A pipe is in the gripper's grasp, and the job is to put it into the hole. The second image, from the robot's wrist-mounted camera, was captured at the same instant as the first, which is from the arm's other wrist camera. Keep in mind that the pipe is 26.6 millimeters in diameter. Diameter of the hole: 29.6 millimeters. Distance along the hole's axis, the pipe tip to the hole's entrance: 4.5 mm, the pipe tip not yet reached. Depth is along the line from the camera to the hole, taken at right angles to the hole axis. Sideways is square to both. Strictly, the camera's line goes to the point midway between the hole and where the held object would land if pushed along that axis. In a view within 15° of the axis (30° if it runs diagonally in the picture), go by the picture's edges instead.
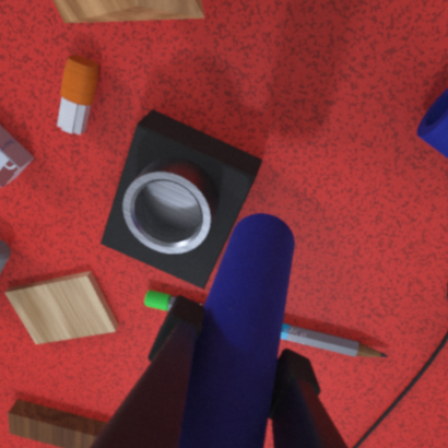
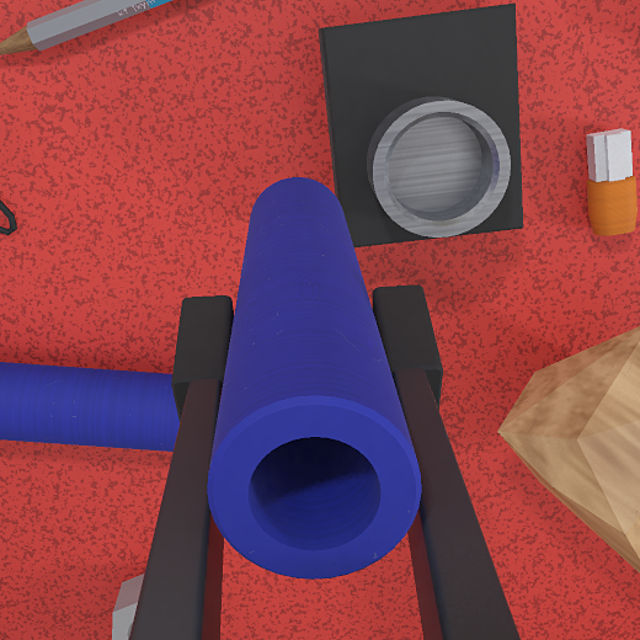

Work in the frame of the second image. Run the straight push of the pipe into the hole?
No. Swing the pipe's tail end 2° toward the top of the picture, pivoting on its tip. Shift the pipe 40 mm right and 14 mm toward the top of the picture. Then push it straight in.
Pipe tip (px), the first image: (262, 242)
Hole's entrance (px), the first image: (166, 214)
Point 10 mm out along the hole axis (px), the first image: (159, 225)
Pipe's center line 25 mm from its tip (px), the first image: (254, 272)
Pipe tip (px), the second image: (297, 223)
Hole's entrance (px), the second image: (441, 170)
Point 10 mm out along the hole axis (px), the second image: (448, 176)
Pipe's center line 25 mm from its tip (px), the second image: (298, 249)
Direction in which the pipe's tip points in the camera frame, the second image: [0.01, -0.32, 0.95]
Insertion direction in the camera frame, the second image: [0.01, -0.28, 0.96]
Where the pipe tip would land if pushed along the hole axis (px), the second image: (297, 220)
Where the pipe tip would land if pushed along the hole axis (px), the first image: (264, 237)
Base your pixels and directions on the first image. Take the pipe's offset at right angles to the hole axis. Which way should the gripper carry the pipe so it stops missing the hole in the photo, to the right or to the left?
It should carry it to the left.
